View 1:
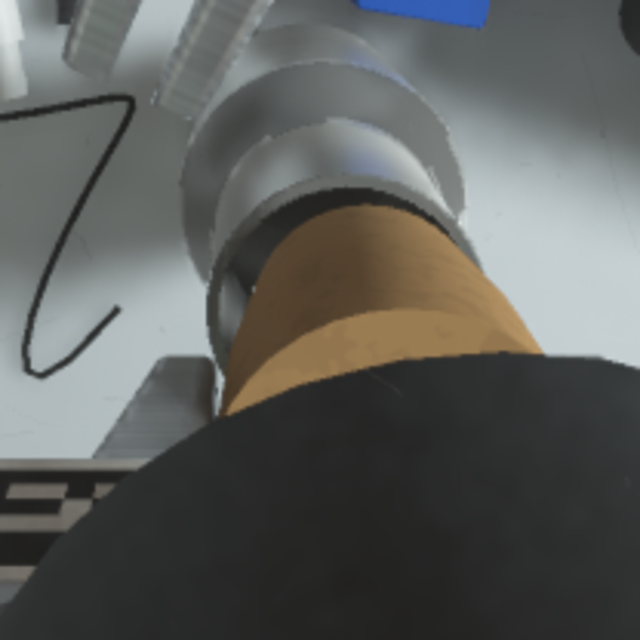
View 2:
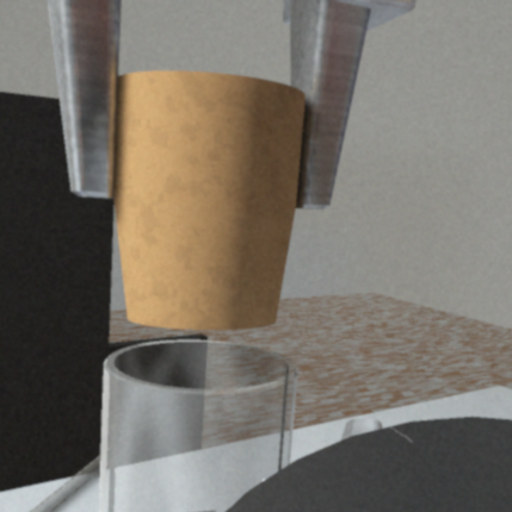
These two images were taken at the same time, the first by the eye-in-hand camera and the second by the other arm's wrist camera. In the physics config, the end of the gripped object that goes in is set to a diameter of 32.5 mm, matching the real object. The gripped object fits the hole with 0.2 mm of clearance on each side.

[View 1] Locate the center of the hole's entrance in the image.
(347, 313)
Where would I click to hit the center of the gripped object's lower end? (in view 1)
(364, 312)
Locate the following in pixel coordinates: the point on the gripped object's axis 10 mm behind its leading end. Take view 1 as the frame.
(371, 345)
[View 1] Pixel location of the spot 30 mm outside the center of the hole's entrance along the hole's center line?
(367, 397)
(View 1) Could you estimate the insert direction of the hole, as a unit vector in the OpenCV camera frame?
[0.00, -0.15, 0.99]
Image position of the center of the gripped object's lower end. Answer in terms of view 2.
(202, 319)
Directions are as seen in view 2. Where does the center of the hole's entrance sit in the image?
(203, 362)
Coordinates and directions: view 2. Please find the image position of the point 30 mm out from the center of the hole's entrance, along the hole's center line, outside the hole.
(212, 206)
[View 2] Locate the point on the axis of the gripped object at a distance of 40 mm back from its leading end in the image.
(210, 100)
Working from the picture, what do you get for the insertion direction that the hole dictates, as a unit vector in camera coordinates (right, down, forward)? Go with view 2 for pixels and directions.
[-0.08, 0.98, 0.16]
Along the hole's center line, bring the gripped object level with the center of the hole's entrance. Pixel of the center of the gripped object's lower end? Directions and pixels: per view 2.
(200, 367)
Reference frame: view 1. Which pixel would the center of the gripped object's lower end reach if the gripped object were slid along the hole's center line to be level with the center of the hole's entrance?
(358, 291)
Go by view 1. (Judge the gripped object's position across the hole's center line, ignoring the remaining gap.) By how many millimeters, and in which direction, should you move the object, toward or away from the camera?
3 mm away from the camera
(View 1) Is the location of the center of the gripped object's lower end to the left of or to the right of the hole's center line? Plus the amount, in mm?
right, 2 mm
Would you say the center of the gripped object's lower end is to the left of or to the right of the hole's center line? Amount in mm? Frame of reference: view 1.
right, 2 mm
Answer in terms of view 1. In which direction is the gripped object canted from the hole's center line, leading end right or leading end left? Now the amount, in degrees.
right, 1 deg
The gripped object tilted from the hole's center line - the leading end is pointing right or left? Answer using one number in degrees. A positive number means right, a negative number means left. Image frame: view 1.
1
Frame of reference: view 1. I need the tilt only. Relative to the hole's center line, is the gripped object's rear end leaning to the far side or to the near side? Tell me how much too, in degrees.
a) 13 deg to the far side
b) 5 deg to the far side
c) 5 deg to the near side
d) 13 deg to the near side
b
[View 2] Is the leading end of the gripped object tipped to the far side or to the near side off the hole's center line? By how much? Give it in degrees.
near side, 5 deg
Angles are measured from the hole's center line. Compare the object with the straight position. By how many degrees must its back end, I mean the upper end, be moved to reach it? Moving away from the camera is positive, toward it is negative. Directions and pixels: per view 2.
-5°
